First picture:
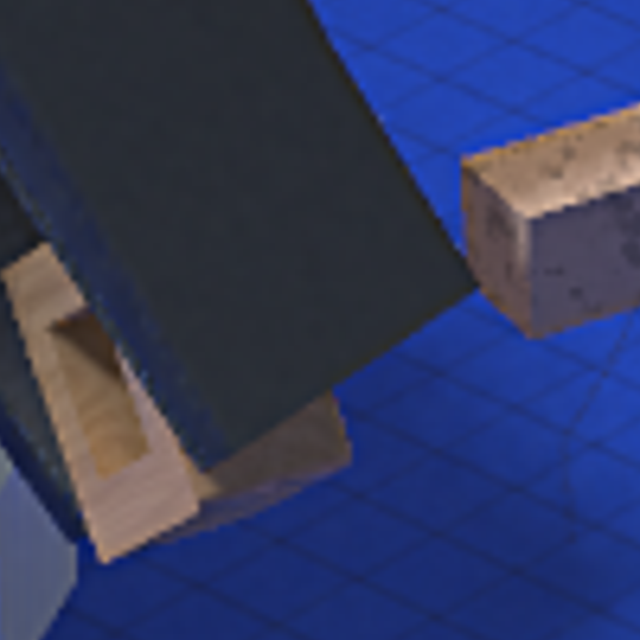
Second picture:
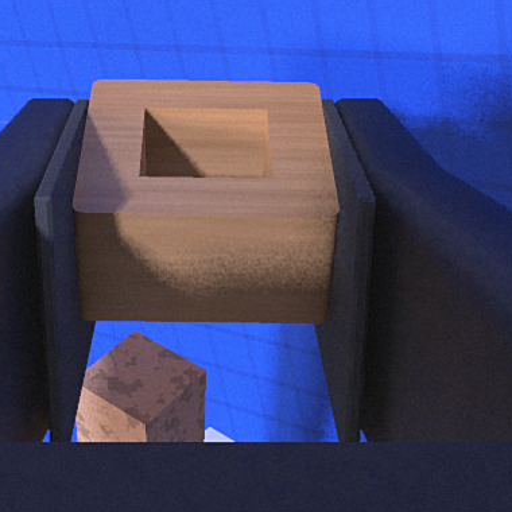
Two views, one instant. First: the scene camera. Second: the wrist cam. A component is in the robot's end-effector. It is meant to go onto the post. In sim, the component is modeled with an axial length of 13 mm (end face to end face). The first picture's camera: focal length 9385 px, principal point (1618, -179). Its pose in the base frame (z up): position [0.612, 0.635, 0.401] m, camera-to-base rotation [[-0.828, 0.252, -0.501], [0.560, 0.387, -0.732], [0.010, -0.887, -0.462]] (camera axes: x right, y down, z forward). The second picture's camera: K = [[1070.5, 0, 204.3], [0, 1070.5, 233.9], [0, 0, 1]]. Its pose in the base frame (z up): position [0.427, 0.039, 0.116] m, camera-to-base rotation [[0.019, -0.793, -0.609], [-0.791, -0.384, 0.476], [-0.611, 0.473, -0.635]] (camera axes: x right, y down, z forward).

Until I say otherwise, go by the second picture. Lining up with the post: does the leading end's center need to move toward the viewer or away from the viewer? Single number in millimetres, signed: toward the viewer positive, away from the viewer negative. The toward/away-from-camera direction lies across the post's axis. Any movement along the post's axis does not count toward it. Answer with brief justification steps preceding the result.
The second picture: leading end at (203, 247), post at (140, 375)
The first picture: leading end at (255, 341), post at (496, 249)
Let g be the gap along the axis, d the offset away from the second picture's camera, and s the offset to the right in the second picture
s ≈ 6.7 mm
In the second picture it looks 12.5 mm out along the axis: 0.71 g + 0.71 d - 0.03 s = 12.5
In the first picture it looks 1.2 mm across the axis (down is positive): 0.99 d + 0.11 s = 1.2
Solving: g = 17.4 mm, d = 0.5 mm
Answer: 0.5
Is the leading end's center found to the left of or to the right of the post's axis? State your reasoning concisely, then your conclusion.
Leading end at (203, 247), post at (140, 375)
Gap along the axis ≈ 17.5 mm
Pushed straight on, it lands at (200, 372)
Its miss has a component of 60.7 px to the right
Scale that way ≈ 9.09 px/mm
Offset = 60.7 / 9.09 = 6.7 mm
Answer: Right
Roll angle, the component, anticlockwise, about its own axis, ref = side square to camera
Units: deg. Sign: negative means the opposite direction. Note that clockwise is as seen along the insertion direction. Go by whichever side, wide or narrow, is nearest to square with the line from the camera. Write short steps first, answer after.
Across its leading end, its midline runs from (89, 246) to (317, 249)
Square to the camera, that would run from (89, 245) to (317, 250)
So it's rolled about 1° anticlockwise
Answer: 1
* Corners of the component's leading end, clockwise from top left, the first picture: (155, 225), (255, 162), (358, 460), (255, 515)
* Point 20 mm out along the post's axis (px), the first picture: (251, 325)
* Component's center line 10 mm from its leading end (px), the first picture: (131, 379)
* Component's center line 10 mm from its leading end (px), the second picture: (205, 164)
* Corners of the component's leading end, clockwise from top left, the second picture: (98, 181), (308, 184), (327, 326), (78, 322)
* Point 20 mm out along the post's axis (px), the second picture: (136, 230)
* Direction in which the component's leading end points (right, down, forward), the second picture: [-0.02, 0.79, 0.61]
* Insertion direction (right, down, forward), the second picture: [-0.02, 0.79, 0.61]
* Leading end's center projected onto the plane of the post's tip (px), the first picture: (467, 275)
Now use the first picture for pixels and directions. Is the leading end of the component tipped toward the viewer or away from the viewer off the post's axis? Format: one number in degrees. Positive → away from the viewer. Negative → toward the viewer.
0
